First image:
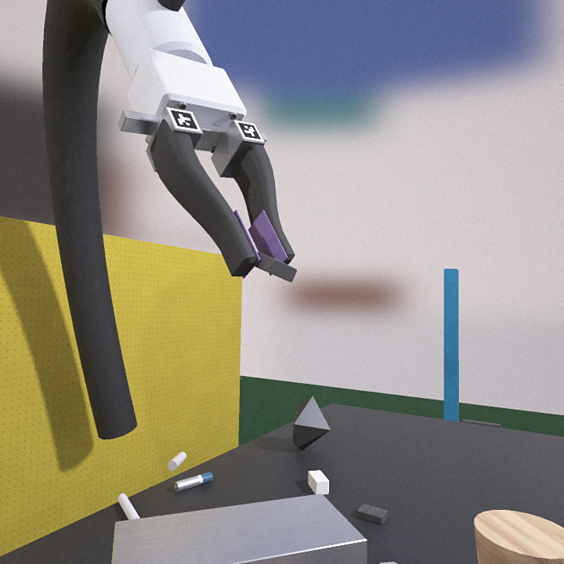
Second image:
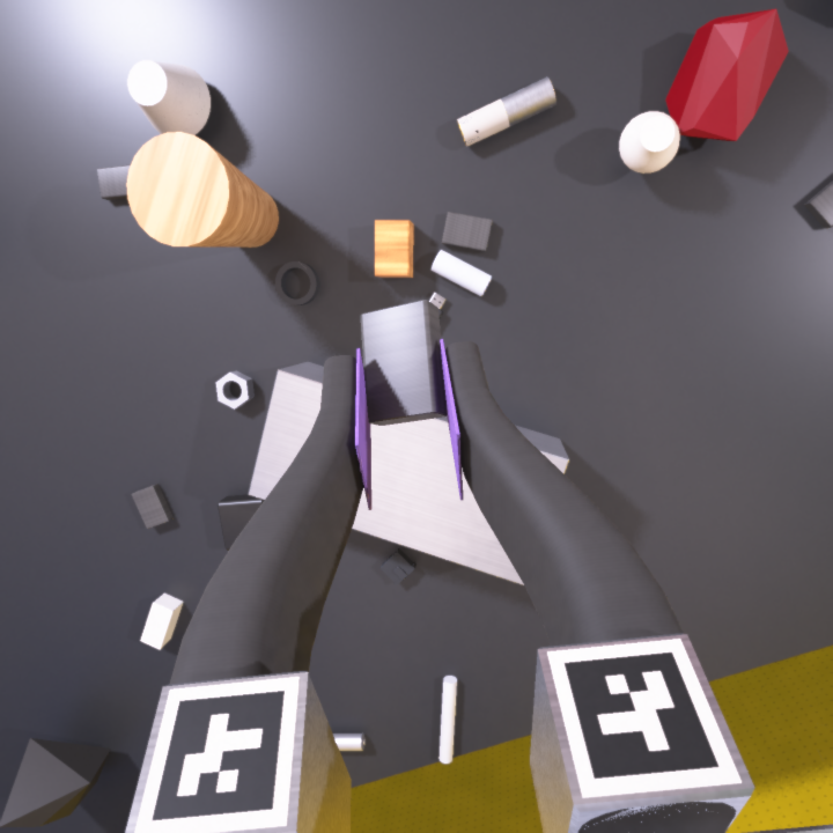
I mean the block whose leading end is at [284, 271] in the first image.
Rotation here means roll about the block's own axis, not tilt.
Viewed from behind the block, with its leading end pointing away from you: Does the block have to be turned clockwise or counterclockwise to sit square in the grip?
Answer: Clockwise
